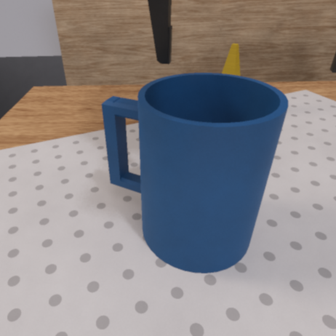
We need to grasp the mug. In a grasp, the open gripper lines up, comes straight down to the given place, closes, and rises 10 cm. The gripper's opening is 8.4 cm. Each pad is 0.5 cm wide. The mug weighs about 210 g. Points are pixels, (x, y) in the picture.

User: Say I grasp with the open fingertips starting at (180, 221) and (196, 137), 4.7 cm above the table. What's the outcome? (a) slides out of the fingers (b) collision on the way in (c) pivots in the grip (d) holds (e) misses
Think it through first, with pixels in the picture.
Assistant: Way in: clear.
The fingers overlap it by 4.8 cm from their tips.
Width at the pads: 7.0 cm
Once gripped, the pads press on it about 10° from head-on.
Weight: about 210 g
Center of mass: (190, 176), 0.1 cm horizontally from the middle of where it's gripped
The pads can hold that.
Answer: d
